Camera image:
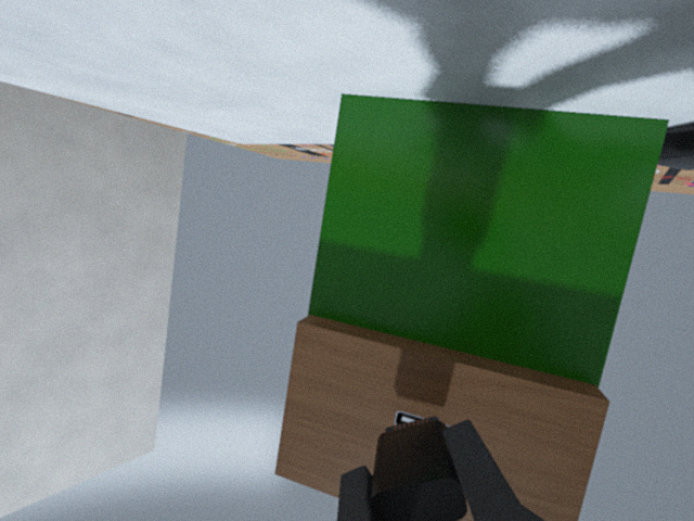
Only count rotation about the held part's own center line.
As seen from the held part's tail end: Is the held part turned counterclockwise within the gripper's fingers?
no
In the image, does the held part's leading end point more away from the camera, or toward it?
away
